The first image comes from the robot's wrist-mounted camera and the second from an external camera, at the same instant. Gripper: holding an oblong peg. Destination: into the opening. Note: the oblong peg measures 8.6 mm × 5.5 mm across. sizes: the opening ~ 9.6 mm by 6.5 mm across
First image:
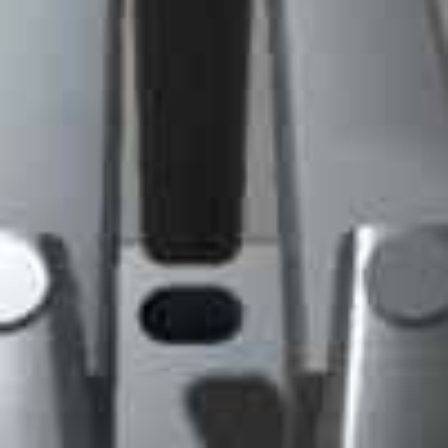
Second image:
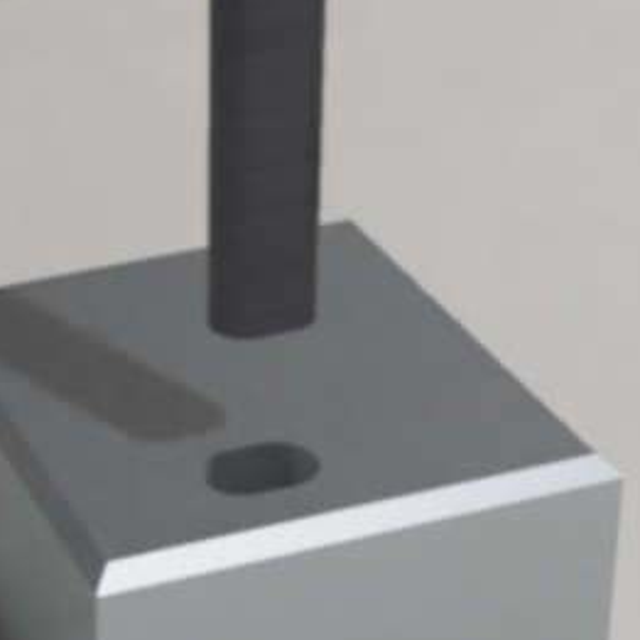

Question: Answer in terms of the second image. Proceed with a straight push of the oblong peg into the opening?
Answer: Yes. It's lined up and straight, so slide it straight in.

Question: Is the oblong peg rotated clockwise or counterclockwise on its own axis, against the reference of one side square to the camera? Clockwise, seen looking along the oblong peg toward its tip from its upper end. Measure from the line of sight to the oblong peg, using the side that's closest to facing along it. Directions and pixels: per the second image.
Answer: counterclockwise
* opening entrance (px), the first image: x=191, y=314
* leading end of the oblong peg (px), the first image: x=191, y=240
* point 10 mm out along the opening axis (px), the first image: x=191, y=260
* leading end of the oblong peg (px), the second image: x=262, y=317
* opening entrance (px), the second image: x=259, y=468
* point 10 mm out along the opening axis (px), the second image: x=261, y=357
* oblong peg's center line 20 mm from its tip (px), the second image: x=266, y=77
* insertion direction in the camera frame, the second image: [0.05, 0.90, 0.43]
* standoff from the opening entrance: 13.5 mm
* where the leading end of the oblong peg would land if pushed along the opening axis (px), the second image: x=259, y=468
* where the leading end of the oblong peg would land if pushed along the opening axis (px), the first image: x=191, y=315
